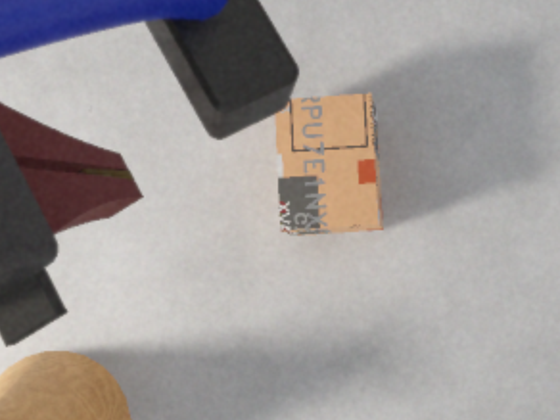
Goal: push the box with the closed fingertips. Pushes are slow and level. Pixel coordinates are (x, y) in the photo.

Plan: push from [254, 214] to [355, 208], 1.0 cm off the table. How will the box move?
It slides, and turns counterclockwise by about 50° (seen from above).
